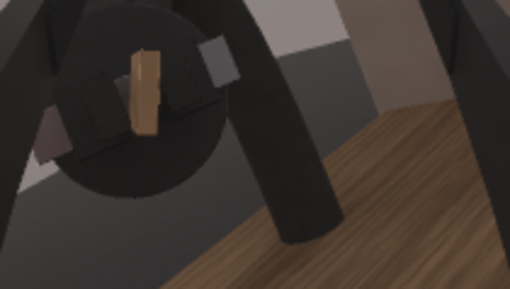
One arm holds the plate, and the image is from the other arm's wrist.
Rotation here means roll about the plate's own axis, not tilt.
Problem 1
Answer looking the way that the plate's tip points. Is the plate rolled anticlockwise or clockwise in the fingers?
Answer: Anticlockwise
